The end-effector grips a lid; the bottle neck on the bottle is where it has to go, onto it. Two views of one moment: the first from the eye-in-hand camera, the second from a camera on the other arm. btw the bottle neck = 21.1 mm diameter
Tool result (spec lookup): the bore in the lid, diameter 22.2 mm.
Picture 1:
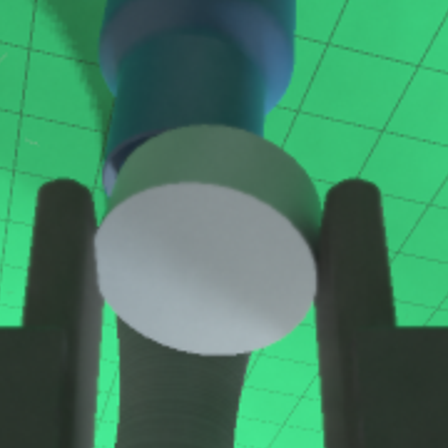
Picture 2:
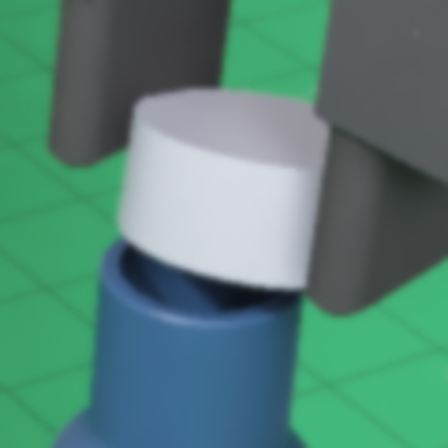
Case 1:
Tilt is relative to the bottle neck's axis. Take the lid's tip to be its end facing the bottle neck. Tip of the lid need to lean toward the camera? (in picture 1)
Yes
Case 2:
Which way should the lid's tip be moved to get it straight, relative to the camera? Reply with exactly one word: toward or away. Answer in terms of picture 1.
toward
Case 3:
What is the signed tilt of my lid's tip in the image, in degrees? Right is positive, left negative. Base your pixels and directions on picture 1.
5°
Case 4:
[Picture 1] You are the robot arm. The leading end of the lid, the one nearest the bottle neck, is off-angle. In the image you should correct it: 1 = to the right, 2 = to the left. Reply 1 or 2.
2
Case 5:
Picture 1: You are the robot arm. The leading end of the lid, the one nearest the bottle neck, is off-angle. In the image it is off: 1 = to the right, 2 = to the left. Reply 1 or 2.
1
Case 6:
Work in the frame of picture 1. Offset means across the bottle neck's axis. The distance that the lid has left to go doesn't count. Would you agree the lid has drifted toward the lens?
Yes
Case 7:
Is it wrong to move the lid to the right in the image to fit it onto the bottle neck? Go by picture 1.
Yes
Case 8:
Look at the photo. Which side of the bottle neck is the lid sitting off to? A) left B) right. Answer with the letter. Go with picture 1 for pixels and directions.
B
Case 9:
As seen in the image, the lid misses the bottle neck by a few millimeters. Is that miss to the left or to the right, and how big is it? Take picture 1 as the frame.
To the right, 5 mm
